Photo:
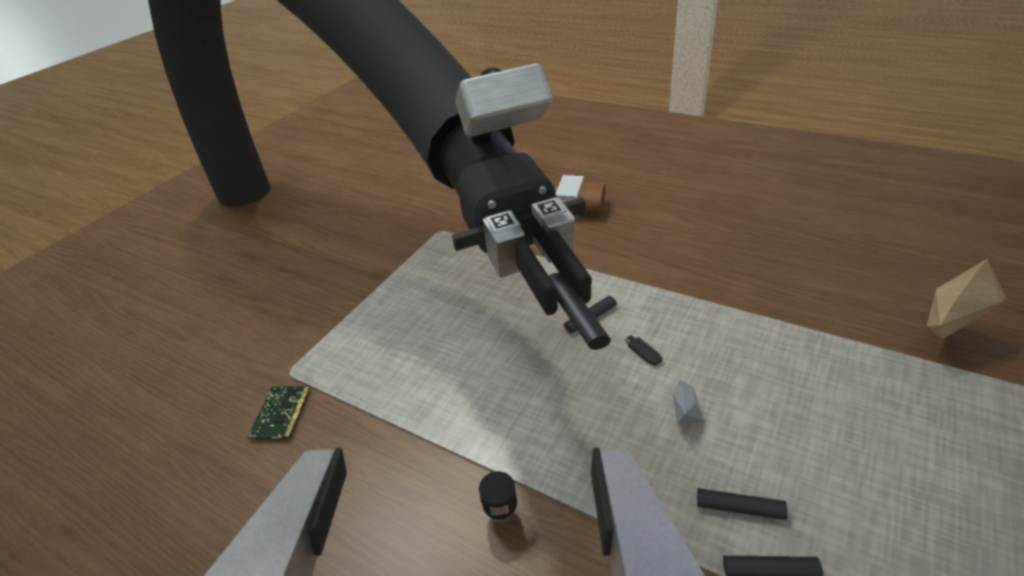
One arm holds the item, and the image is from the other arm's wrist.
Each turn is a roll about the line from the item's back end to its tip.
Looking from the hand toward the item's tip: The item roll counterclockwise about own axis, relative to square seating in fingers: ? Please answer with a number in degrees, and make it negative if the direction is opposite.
18

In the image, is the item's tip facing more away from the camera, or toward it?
Toward

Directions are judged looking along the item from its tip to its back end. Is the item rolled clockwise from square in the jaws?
Yes
